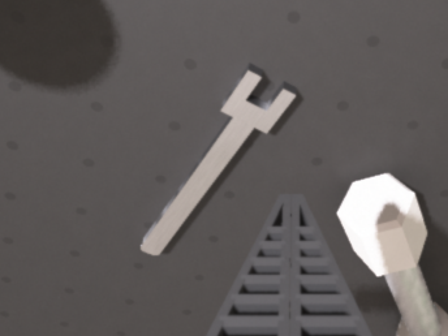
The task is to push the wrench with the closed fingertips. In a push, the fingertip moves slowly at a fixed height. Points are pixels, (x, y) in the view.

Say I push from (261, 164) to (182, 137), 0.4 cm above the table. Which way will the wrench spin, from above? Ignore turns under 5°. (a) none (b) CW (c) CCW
c
